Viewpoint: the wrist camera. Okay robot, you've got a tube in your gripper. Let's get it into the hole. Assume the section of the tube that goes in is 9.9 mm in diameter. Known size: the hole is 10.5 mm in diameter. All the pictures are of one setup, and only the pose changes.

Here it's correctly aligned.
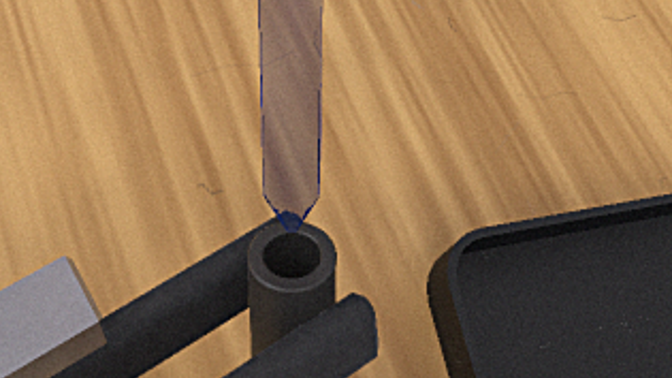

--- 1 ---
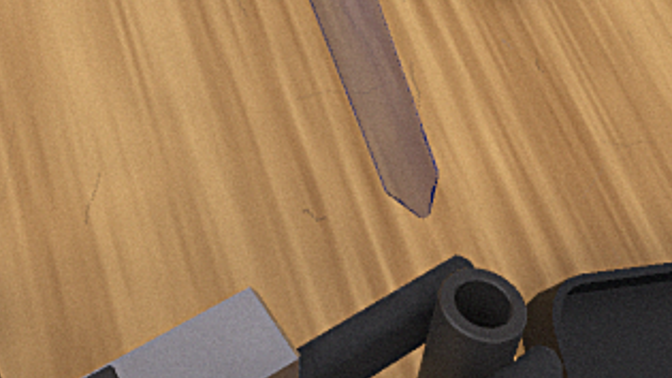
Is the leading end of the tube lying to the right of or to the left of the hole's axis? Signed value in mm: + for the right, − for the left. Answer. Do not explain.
-14.1
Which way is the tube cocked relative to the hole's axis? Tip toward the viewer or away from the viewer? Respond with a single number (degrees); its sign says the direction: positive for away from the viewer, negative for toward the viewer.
9
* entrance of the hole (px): (483, 302)

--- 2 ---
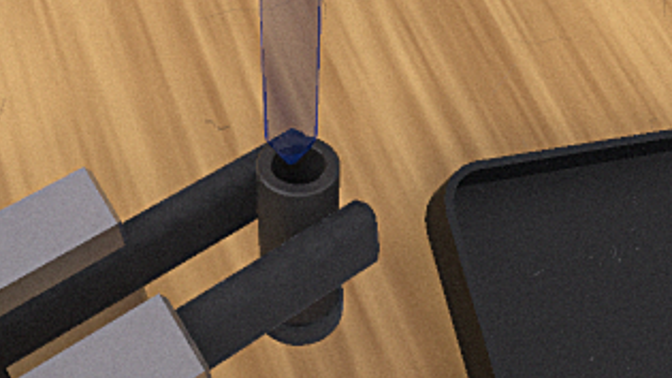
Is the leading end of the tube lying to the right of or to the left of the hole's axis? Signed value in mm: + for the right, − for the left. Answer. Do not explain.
-1.4
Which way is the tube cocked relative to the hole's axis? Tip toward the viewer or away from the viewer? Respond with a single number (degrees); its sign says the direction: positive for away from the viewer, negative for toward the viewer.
13
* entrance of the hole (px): (298, 163)

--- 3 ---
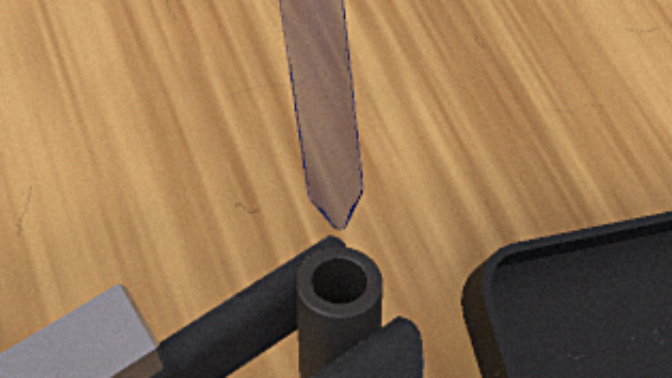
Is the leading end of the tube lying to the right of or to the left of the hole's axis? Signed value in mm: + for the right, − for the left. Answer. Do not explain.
0.1
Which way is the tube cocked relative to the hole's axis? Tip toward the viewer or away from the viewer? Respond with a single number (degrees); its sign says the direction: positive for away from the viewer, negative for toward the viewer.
0
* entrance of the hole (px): (339, 279)

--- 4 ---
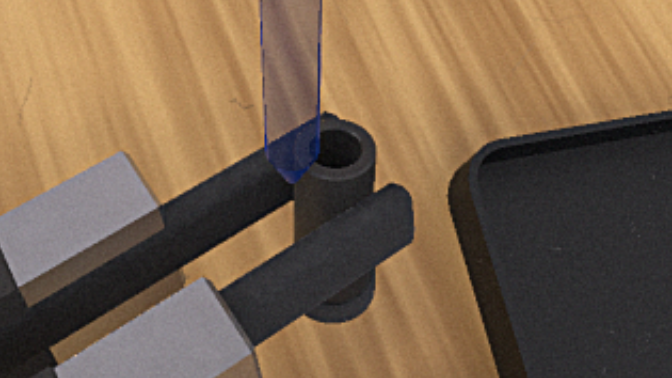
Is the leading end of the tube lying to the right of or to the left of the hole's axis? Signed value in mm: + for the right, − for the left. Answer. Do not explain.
-8.1
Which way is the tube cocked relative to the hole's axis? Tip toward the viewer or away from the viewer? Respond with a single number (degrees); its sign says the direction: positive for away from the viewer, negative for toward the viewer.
7
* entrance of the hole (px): (335, 147)

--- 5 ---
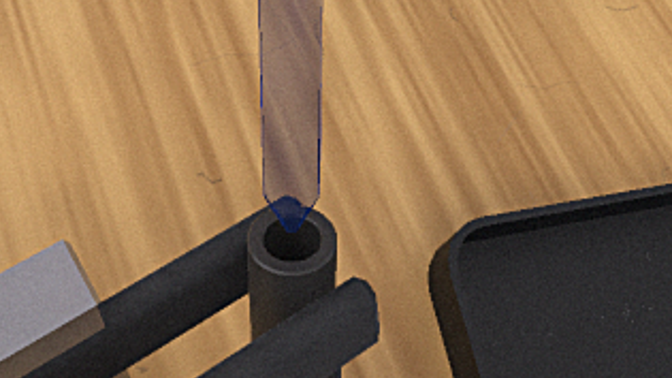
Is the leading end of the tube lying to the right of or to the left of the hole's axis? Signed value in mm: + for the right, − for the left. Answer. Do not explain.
0.0
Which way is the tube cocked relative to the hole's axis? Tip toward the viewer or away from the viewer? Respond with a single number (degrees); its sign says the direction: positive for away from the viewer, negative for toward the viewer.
0
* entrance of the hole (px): (292, 237)

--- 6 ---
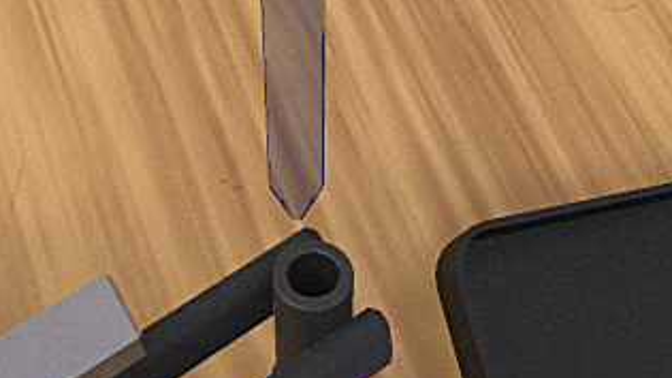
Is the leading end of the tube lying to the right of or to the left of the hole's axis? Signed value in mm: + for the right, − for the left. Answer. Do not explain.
-2.9
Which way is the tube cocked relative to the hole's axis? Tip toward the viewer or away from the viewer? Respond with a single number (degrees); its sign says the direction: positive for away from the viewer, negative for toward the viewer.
-1
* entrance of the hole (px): (313, 273)

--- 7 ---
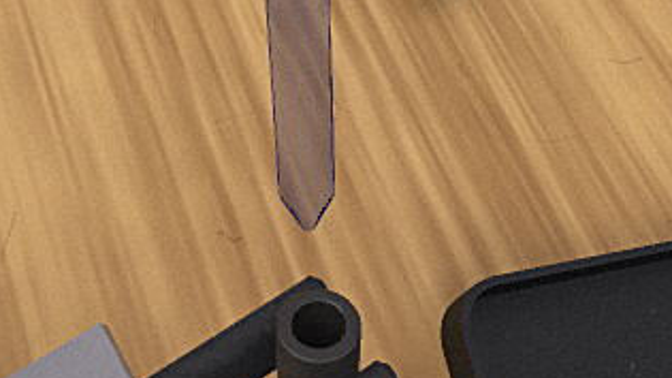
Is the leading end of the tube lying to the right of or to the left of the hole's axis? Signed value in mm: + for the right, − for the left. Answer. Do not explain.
-2.1
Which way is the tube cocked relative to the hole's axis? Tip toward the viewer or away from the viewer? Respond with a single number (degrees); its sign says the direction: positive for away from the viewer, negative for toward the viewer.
0
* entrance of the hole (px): (318, 323)
